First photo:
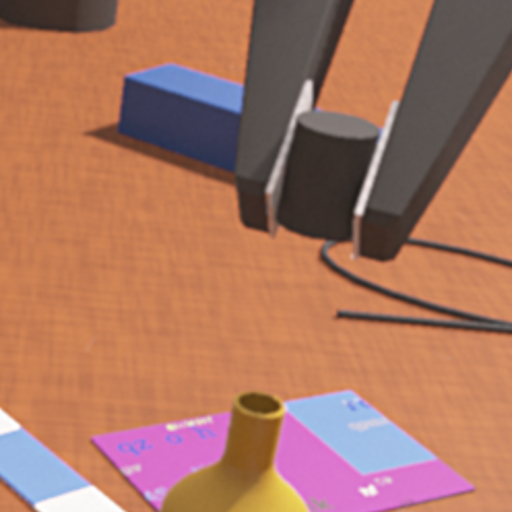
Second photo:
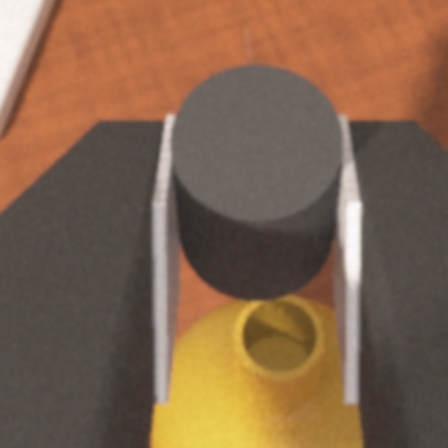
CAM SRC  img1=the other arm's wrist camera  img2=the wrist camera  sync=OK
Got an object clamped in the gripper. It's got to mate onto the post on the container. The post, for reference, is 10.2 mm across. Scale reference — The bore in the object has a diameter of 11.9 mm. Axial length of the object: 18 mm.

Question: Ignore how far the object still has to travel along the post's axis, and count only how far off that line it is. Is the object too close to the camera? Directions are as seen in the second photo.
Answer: Yes.
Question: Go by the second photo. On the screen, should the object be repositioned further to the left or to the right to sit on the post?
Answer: It should be repositioned further to the right.
